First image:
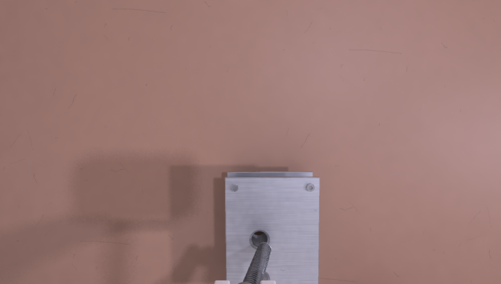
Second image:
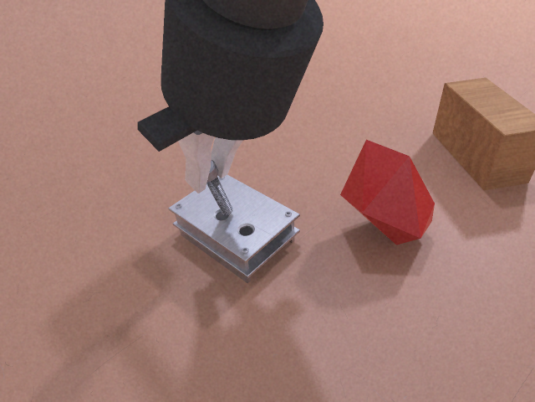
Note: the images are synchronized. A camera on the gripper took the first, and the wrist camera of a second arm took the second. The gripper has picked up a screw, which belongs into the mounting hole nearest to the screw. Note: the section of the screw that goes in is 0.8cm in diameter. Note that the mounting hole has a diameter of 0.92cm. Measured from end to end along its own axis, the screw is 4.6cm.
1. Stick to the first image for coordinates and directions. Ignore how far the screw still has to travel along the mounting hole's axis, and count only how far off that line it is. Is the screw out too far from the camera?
Yes
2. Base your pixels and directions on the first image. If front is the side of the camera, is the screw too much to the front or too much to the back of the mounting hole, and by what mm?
Too much to the back, 3.5 mm.
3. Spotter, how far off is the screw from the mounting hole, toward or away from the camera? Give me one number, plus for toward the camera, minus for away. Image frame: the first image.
-3.5 mm
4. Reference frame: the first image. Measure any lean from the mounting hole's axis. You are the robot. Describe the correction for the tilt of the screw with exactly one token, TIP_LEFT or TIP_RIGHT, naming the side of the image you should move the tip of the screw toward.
TIP_LEFT
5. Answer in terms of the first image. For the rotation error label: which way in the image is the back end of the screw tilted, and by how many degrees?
Left, 15°
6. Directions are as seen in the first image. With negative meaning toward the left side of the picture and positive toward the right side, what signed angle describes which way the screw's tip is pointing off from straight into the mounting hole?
+15°
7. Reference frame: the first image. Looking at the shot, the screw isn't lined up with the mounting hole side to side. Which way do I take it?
Left
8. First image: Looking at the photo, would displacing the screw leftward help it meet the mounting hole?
Yes
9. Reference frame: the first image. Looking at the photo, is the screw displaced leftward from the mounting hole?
No
